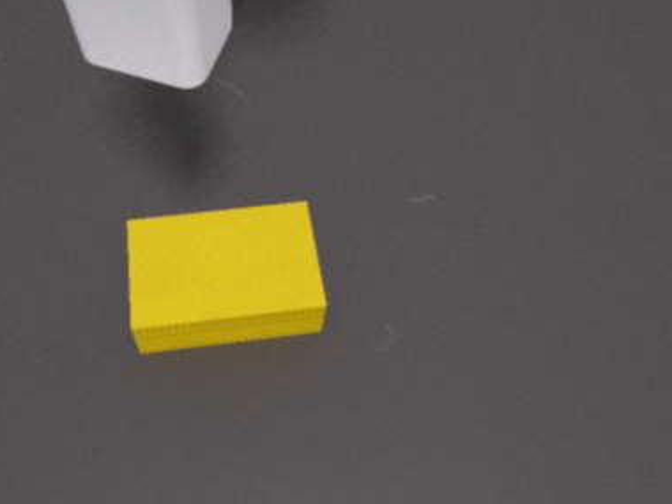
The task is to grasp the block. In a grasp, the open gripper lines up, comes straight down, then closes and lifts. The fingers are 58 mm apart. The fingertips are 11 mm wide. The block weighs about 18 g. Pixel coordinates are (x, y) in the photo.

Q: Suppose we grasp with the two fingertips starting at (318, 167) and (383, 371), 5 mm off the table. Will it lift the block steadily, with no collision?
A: No
